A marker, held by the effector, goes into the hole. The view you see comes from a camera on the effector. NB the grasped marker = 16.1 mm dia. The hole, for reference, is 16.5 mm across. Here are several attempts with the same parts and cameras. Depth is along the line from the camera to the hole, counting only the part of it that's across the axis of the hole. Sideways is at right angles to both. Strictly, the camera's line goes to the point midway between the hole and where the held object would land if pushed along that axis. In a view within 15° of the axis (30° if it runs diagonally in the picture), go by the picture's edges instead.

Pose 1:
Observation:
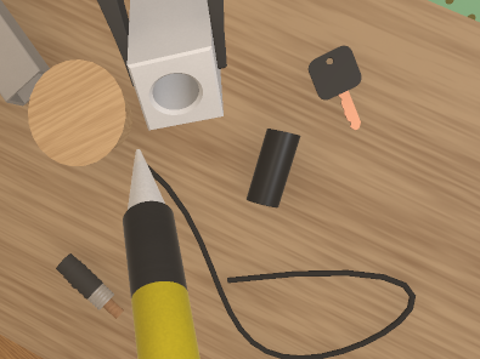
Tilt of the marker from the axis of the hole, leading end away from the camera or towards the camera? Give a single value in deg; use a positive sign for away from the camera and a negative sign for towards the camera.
6
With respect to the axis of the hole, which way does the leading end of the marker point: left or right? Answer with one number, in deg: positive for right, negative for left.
-7
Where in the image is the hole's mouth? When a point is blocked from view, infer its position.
[175, 94]
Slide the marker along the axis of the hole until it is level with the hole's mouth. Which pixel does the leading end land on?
[139, 103]

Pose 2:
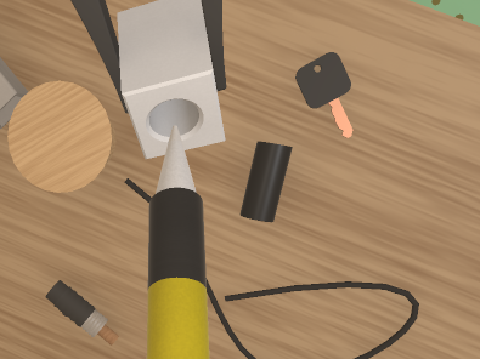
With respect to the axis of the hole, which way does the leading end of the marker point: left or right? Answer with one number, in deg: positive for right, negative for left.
4
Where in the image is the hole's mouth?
[174, 121]
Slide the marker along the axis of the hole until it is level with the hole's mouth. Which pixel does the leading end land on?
[174, 122]

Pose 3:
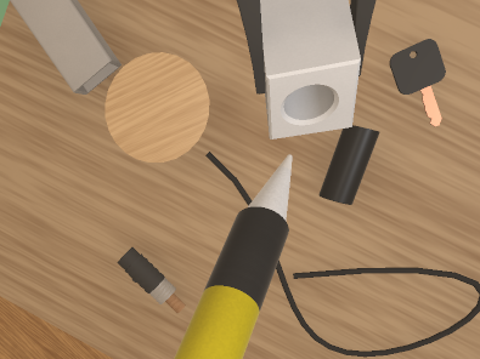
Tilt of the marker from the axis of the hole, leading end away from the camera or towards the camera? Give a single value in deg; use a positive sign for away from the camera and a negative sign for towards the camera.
14
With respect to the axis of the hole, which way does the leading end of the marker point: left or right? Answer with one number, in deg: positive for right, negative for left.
18
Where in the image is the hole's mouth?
[309, 105]
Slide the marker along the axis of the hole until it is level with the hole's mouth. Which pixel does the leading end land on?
[283, 104]

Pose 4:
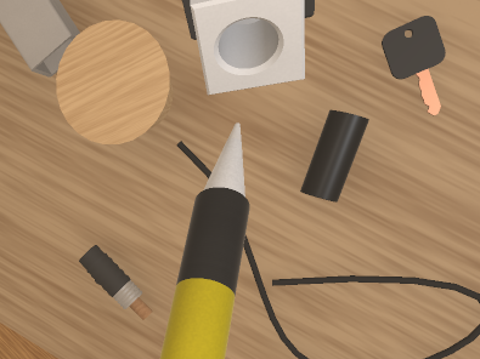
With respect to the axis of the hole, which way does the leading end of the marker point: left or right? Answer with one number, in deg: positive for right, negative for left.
9
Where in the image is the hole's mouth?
[248, 47]
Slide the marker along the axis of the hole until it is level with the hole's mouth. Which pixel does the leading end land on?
[237, 118]

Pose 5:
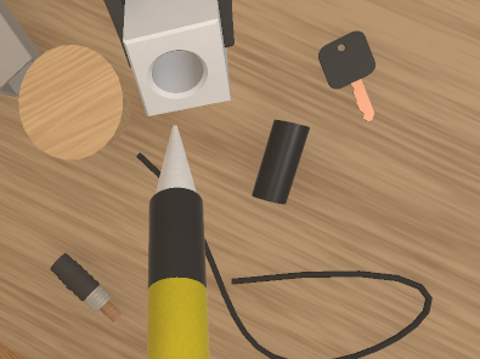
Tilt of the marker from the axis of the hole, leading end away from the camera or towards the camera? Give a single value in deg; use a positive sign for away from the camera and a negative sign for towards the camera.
0
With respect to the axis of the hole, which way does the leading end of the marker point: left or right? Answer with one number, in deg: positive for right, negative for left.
0
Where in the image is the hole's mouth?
[177, 75]
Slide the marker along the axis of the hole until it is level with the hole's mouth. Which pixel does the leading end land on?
[174, 104]
